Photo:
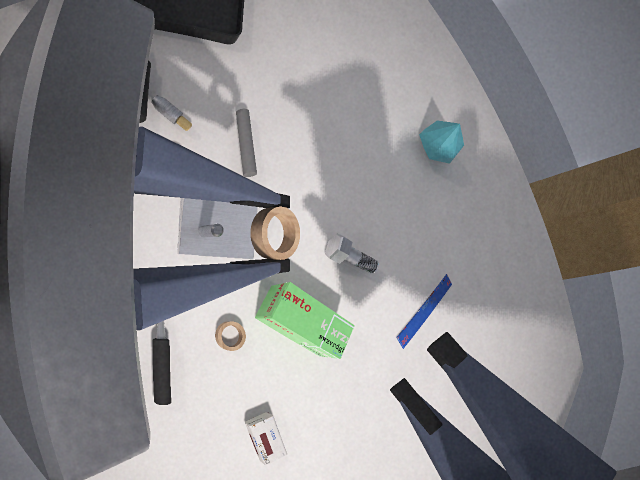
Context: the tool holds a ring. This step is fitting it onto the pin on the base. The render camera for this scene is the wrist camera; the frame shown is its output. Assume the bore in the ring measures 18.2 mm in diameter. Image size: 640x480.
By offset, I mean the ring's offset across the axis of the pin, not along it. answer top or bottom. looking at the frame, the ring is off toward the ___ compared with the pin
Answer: bottom
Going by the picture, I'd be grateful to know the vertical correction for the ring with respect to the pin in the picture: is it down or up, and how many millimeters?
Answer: Up, 3.7 mm
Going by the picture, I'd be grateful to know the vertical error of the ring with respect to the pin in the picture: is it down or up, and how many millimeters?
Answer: Down, 3.7 mm
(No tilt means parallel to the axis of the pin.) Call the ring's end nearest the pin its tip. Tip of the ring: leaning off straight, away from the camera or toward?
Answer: Toward
